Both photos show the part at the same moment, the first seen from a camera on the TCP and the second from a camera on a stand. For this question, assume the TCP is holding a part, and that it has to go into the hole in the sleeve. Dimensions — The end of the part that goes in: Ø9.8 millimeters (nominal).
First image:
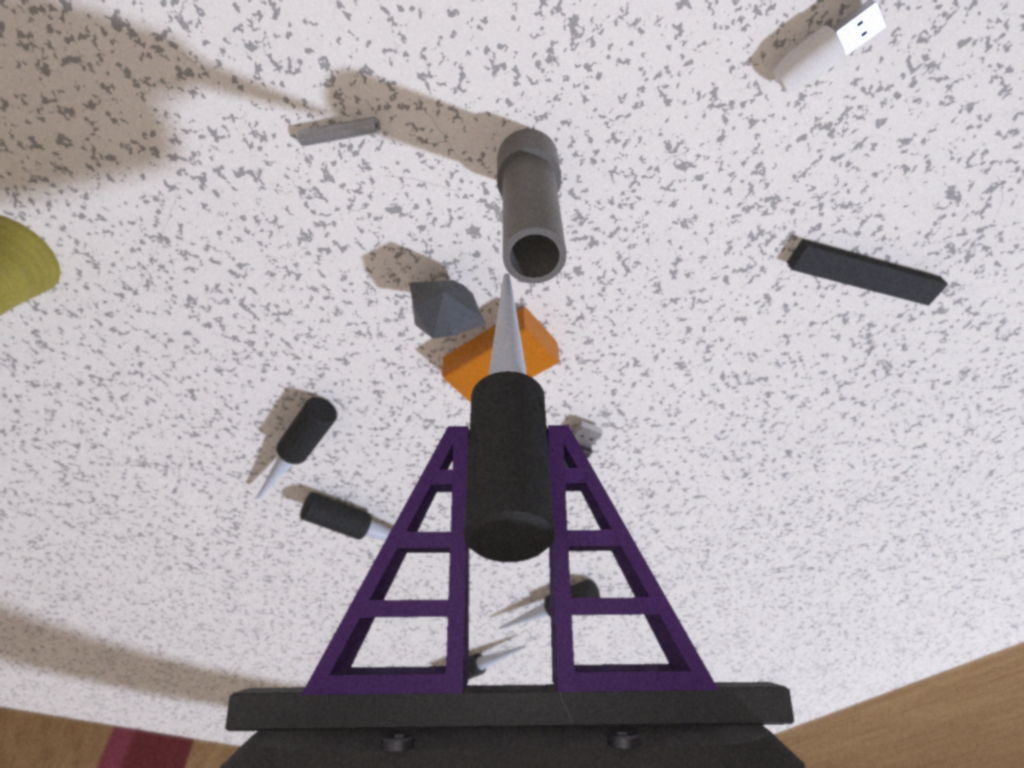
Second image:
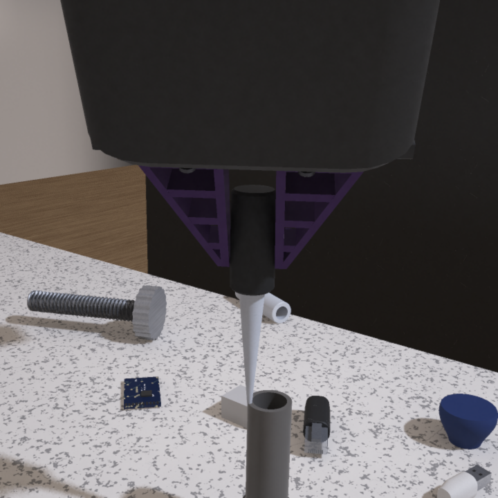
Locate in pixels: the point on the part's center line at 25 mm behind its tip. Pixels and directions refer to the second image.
(250,343)

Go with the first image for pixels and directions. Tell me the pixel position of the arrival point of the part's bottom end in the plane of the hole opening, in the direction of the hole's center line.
(506,273)

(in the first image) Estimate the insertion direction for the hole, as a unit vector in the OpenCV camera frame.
[-0.01, -0.68, 0.73]

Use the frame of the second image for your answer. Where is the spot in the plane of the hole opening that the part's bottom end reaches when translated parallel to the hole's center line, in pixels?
(249,406)

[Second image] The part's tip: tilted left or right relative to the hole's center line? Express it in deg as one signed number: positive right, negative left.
0

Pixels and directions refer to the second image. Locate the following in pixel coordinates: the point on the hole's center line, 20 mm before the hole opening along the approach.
(271,353)

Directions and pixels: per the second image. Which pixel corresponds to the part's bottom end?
(249,402)

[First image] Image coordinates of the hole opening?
(534,256)

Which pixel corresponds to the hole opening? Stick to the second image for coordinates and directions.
(269,400)

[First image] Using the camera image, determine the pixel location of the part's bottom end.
(506,276)

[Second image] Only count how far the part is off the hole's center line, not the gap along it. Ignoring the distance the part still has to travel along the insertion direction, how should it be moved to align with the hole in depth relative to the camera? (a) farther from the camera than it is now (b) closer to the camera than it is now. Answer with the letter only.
a

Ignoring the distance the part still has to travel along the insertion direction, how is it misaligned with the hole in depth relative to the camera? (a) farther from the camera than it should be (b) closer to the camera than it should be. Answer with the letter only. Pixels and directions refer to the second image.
b

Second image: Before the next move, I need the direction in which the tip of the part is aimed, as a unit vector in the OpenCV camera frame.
[-0.02, 0.96, 0.29]

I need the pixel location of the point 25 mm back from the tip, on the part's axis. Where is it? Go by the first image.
(507,333)

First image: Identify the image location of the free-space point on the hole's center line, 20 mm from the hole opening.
(537,298)

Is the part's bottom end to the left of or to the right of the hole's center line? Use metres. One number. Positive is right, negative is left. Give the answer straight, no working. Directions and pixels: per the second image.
-0.0079

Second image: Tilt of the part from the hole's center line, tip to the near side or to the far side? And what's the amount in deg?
1° to the far side
